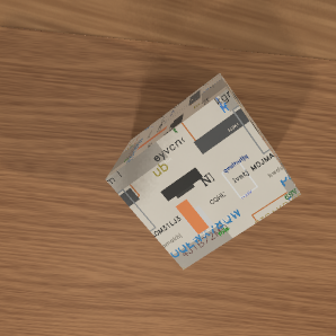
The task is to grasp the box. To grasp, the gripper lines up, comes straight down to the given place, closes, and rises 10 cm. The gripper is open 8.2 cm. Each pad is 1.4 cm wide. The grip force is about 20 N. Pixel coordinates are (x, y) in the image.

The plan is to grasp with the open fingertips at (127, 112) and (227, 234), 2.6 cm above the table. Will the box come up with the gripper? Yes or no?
Yes
